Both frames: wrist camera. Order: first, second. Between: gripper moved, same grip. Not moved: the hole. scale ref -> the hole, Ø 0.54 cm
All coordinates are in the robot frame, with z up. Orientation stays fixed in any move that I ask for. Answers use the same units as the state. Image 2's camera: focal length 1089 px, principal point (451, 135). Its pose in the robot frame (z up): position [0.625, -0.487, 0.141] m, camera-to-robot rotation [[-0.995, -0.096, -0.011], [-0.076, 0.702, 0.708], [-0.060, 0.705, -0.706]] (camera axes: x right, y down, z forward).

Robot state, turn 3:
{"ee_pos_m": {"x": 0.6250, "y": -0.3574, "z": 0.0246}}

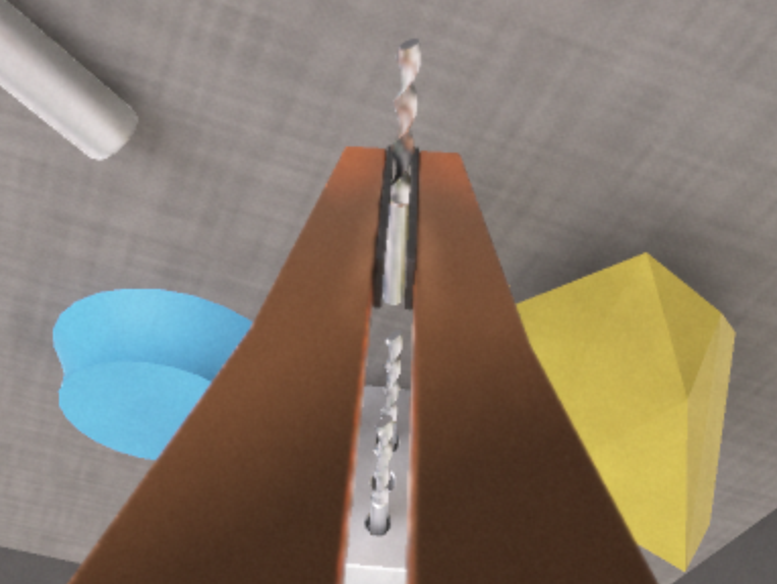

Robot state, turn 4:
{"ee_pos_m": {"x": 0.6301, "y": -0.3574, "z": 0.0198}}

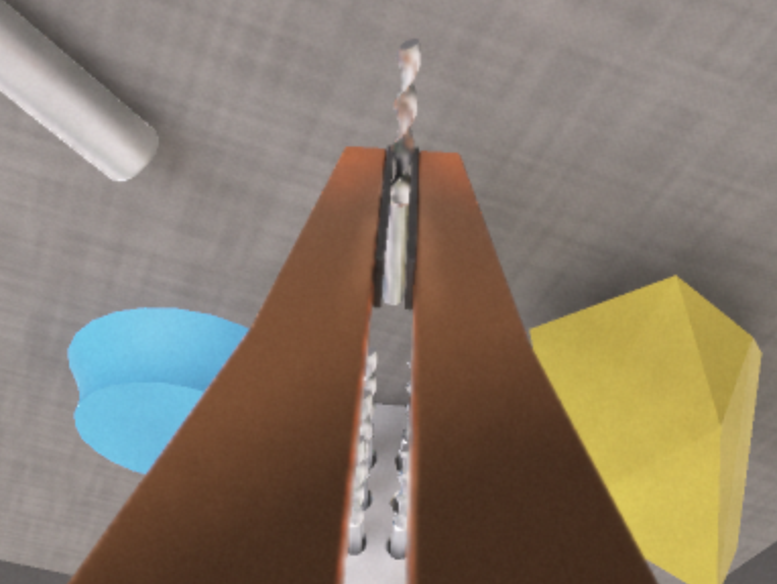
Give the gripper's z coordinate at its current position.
0.0198 m
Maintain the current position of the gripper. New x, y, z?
{"x": 0.6301, "y": -0.3574, "z": 0.0198}
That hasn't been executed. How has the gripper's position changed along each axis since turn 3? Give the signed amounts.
{"x": 0.0051, "y": 0.0000, "z": -0.0048}
